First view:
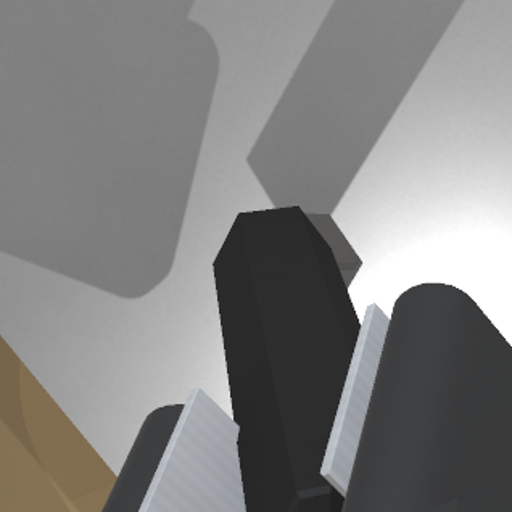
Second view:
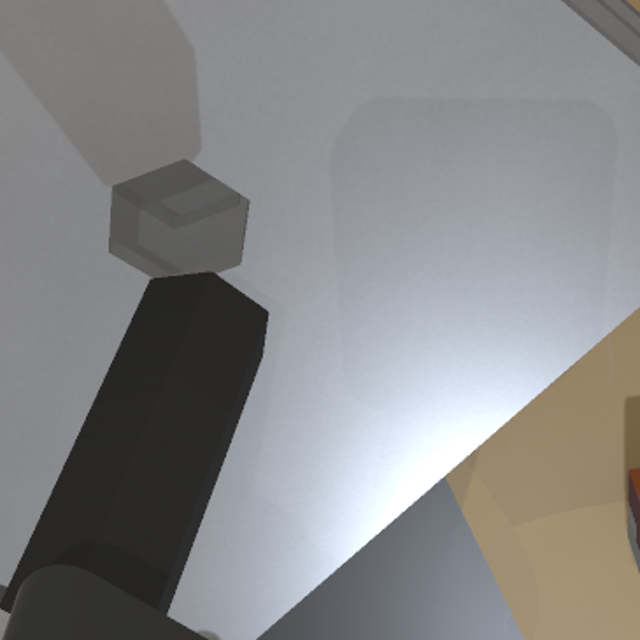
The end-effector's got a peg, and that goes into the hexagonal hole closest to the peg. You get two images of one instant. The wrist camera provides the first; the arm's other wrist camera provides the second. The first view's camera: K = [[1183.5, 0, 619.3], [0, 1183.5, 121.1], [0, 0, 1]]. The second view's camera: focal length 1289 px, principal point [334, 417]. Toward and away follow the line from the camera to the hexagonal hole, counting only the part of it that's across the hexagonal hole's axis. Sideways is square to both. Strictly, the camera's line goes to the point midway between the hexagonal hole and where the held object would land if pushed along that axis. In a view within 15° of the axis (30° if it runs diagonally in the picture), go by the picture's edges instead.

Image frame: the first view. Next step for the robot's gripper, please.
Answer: Swing the peg's rear end 16° left and 13° away from the camera, pivoting on its leading end. Move the peg 4.8 mm right and 5.5 mm away from the camera. Then guide it straight in.
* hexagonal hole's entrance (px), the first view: [301, 261]
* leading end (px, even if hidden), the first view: [272, 254]
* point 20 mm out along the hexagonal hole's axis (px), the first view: [271, 317]
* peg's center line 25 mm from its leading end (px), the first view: [289, 318]
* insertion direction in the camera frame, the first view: [-0.01, -0.33, 0.94]
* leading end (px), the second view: [209, 315]
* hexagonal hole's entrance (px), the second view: [178, 226]
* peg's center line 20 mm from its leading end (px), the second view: [160, 432]
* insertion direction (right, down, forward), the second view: [-0.07, -0.67, 0.74]
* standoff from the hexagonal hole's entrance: 12.0 mm
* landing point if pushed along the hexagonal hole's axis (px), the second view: [209, 263]
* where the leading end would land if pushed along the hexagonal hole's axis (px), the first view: [291, 224]
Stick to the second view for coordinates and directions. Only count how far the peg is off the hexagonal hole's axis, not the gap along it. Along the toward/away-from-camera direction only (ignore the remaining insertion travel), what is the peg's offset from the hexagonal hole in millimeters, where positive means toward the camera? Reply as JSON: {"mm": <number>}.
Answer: {"mm": -5.9}
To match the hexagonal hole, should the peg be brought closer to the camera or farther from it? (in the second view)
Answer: Closer
